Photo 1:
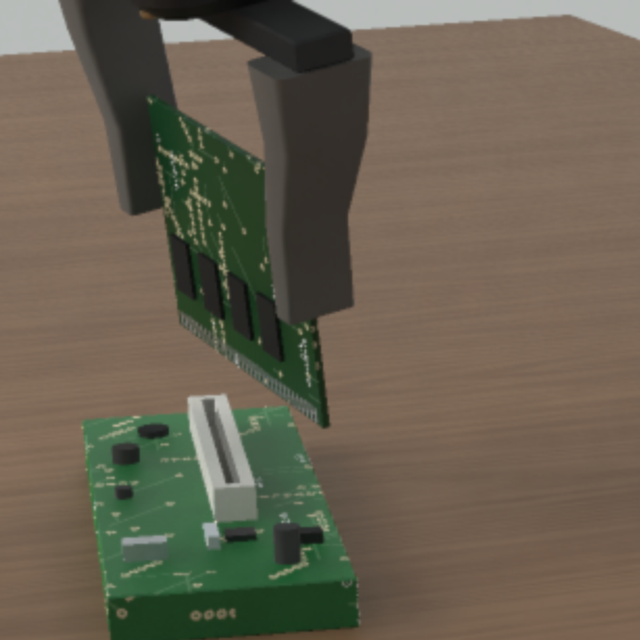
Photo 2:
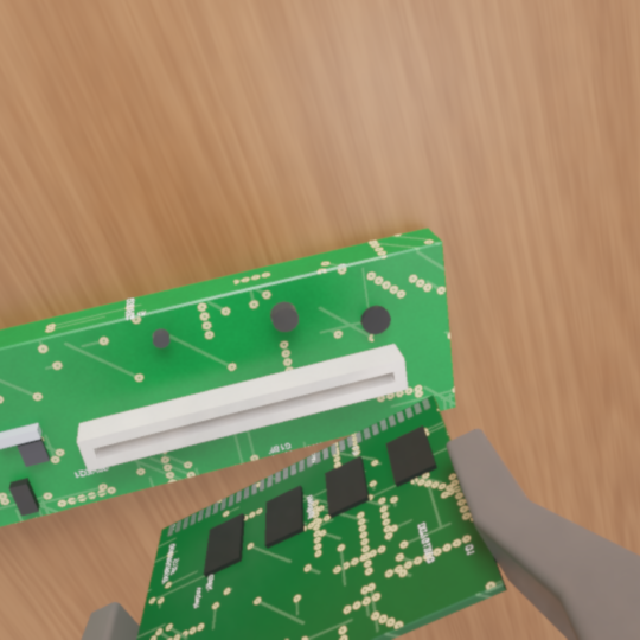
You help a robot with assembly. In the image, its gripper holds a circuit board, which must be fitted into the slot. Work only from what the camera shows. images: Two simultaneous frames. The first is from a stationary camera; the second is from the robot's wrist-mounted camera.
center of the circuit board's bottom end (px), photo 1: (252, 374)
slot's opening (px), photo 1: (219, 438)
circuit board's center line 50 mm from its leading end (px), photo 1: (222, 148)
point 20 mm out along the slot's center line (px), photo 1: (213, 345)
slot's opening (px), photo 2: (247, 414)
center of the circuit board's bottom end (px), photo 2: (293, 466)
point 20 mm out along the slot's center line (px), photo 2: (261, 471)
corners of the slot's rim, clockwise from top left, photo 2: (93, 448), (393, 371), (394, 382), (97, 458)
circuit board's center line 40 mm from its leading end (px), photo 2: (296, 612)
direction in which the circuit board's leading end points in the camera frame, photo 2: [0.00, -0.37, 0.93]
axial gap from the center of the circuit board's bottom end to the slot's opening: 11.7 mm
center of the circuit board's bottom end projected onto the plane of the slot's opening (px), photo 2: (283, 434)
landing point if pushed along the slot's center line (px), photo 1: (255, 427)
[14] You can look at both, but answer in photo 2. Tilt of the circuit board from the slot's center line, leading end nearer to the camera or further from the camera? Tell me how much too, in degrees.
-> further, 5°
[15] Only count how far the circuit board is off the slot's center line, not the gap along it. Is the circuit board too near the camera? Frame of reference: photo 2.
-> No
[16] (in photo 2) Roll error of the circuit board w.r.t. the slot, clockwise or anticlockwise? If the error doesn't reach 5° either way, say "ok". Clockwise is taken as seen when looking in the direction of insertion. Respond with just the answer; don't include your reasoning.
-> anticlockwise
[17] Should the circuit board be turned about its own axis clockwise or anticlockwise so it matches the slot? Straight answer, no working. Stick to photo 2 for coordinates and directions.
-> clockwise
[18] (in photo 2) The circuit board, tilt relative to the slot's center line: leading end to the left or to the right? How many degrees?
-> right, 10°
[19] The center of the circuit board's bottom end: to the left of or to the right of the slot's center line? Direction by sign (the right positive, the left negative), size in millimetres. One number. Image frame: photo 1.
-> 7.6
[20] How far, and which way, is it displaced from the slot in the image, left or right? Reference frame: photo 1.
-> 7.6 mm right
